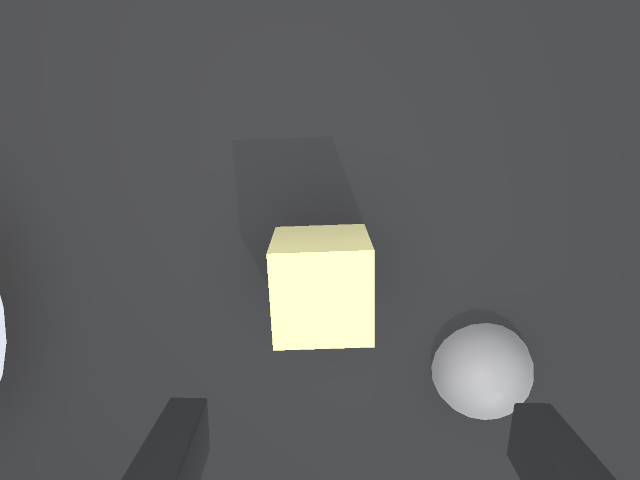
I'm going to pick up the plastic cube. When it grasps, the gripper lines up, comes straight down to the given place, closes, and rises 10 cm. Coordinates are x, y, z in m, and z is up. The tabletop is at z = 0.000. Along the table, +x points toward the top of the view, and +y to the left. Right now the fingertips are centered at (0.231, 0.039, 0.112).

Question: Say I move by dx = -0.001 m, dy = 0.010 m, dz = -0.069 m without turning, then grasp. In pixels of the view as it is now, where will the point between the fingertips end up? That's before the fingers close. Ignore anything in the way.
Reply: (313, 300)

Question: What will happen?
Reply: The fingers miss it, and close on air.

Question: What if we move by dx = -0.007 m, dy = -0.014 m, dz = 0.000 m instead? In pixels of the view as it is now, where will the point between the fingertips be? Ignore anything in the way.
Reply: (426, 457)

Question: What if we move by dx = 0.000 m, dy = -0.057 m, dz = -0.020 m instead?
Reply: (578, 373)

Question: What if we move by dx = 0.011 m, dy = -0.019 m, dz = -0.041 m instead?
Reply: (415, 298)

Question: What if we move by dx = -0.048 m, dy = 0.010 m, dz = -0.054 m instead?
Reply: (313, 443)

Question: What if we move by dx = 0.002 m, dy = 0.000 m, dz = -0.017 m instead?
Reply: (354, 373)
